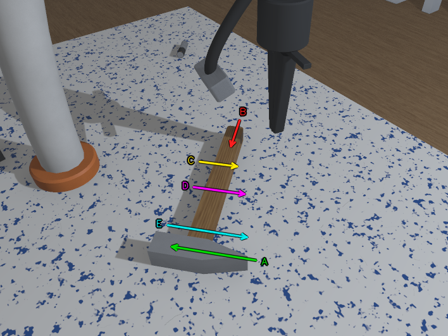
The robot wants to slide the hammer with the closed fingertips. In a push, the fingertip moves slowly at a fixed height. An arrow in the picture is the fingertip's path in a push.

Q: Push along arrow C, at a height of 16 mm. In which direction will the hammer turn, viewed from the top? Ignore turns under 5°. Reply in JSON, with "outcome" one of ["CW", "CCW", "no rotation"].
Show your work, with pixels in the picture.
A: The push goes from (199, 161) to (236, 166).
In the picture, it goes mostly right.
The center of mass is at (194, 244).
The push's line passes above the center of mass.
Pushing right, above the center of mass, turns it clockwise.
Answer: {"outcome": "CW"}
